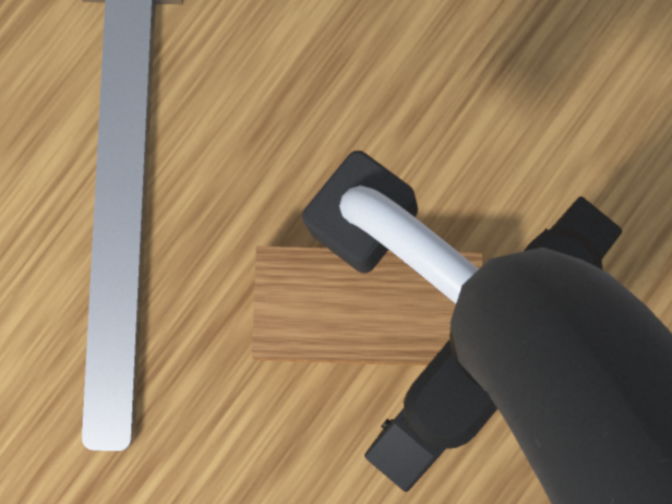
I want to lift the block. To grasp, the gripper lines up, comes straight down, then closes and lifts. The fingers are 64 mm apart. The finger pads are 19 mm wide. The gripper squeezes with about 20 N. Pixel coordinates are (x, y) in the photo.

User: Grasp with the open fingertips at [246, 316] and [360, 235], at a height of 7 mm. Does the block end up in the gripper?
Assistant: No.
